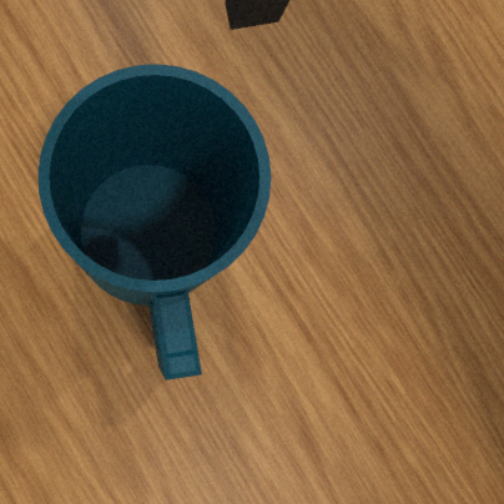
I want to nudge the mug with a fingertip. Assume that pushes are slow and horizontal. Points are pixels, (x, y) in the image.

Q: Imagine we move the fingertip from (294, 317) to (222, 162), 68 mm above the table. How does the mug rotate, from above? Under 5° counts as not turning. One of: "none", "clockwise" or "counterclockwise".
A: counterclockwise
